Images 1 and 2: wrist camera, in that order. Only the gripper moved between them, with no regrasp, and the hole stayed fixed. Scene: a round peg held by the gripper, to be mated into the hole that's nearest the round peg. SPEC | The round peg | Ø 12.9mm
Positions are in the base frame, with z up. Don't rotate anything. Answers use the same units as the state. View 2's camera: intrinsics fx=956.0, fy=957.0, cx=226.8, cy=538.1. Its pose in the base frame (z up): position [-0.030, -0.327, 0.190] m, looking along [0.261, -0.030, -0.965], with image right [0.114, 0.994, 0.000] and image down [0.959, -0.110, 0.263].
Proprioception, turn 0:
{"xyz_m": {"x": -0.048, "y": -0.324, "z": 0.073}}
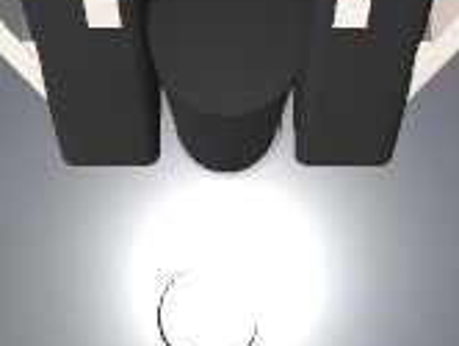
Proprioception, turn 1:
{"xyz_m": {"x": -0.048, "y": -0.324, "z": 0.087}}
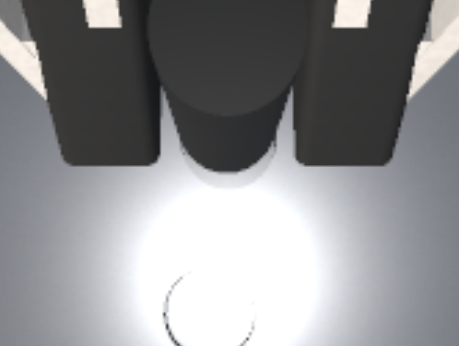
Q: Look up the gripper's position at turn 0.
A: {"x": -0.048, "y": -0.324, "z": 0.073}
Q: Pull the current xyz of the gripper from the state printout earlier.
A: {"x": -0.048, "y": -0.324, "z": 0.087}
